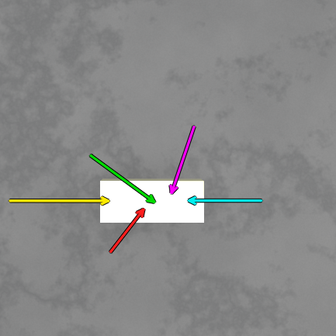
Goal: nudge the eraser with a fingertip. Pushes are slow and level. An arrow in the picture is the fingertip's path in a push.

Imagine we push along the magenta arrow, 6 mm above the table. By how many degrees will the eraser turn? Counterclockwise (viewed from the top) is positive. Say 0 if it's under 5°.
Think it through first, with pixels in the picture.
The push goes from (193, 126) to (171, 192).
In the picture, it goes mostly down.
The center of mass is at (151, 200).
The push's line passes right of the center of mass.
Pushing down, right of the center of mass, turns it clockwise.
Answer: -18
